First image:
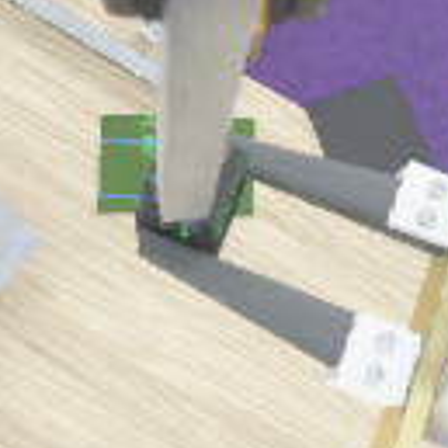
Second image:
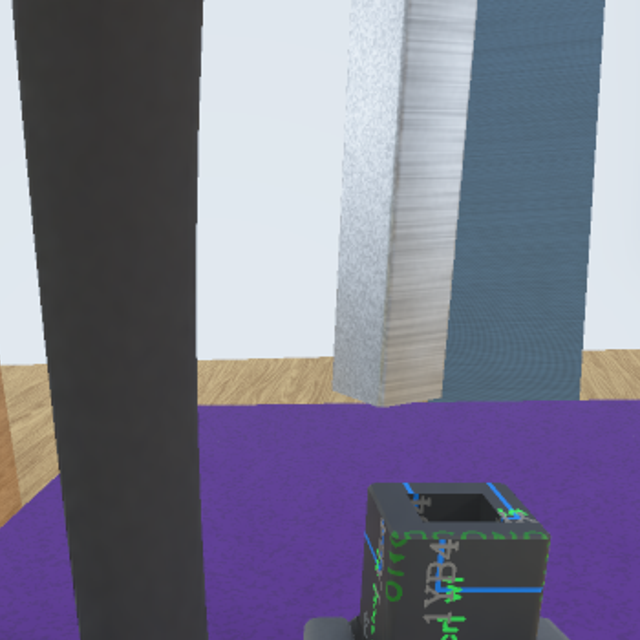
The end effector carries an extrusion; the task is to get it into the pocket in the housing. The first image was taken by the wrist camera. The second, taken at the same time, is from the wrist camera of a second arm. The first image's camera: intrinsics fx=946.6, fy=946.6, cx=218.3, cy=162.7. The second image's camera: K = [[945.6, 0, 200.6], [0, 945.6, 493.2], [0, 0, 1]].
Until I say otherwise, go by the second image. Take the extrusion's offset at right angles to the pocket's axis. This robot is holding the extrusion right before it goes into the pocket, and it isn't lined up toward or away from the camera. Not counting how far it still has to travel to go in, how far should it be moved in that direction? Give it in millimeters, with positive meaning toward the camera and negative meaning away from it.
-2.8 mm
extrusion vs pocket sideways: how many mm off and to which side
9.7 mm, left
